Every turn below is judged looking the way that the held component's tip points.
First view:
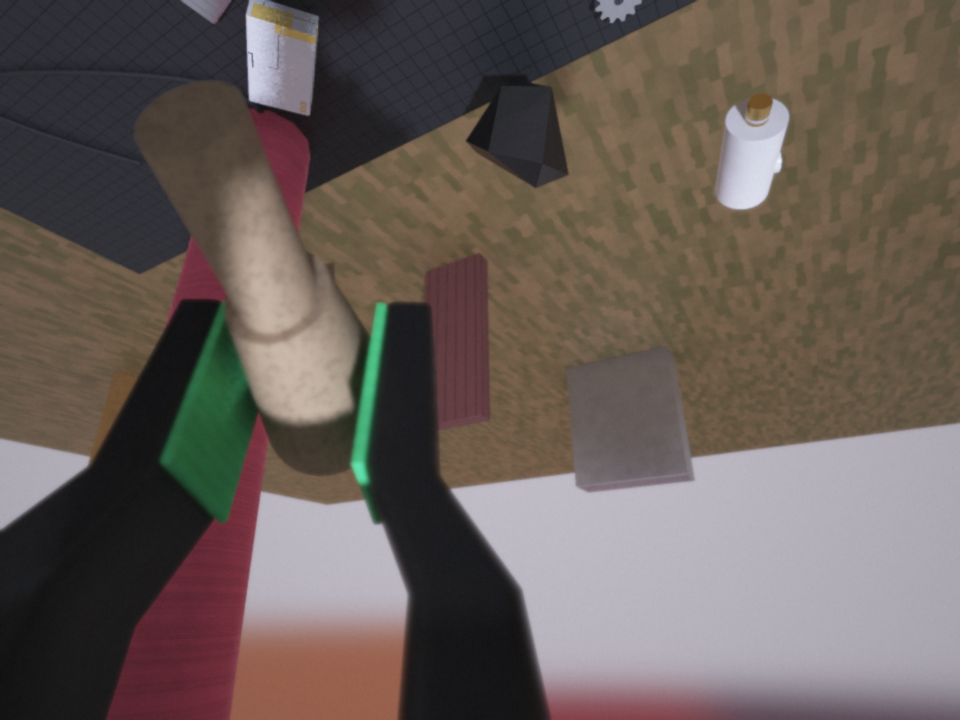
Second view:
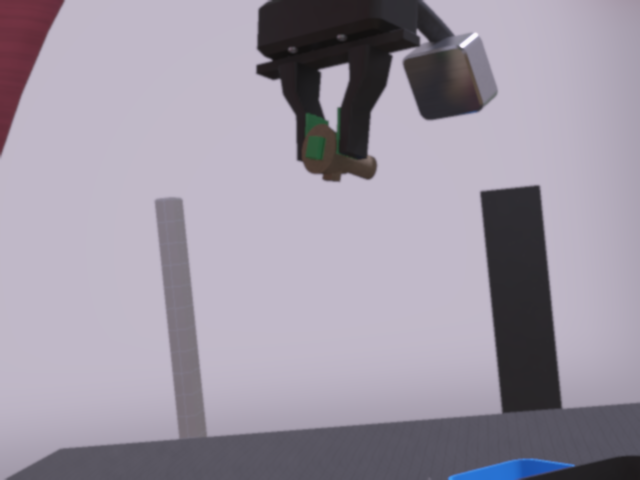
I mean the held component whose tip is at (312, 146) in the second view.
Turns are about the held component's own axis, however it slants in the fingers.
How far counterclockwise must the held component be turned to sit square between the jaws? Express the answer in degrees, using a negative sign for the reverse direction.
-10

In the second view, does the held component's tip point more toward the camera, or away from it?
Toward

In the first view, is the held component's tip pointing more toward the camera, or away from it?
Away
